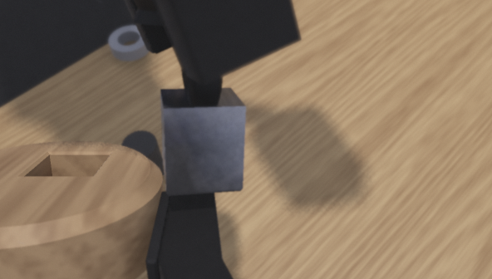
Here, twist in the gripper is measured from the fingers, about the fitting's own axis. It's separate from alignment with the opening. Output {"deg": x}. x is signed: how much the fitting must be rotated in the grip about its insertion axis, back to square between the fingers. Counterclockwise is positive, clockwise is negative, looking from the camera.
{"deg": 8}

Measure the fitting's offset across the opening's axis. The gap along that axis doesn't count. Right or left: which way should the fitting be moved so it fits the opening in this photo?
left

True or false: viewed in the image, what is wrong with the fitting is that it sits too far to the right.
True

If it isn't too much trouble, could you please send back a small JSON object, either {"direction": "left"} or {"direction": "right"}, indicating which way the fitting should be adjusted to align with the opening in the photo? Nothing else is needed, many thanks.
{"direction": "left"}

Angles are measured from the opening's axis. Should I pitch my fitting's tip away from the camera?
No.

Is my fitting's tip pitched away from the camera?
Yes.

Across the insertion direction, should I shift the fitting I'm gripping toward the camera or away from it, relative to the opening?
I should shift it away from the camera.

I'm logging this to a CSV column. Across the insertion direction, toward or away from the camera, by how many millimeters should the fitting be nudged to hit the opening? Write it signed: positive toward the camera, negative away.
-16.6

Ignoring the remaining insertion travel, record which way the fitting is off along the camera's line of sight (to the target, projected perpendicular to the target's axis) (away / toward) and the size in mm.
Toward, 16.6 mm

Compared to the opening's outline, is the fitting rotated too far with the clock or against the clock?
against
